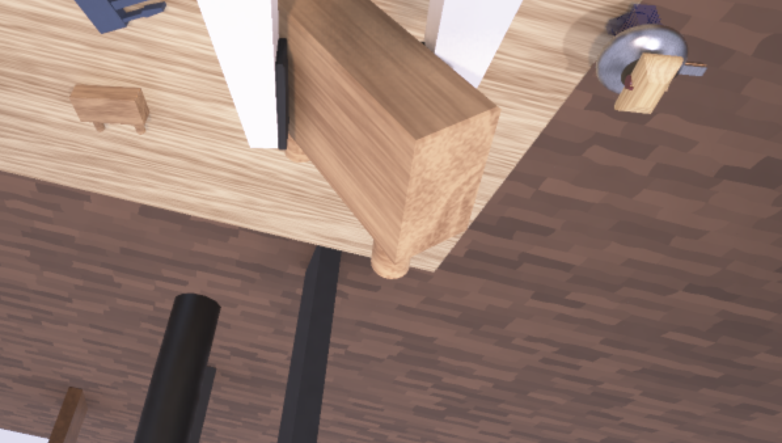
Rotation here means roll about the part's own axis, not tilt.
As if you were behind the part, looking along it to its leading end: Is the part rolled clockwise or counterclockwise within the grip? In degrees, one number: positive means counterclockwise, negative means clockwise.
31.8
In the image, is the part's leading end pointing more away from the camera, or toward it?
Away
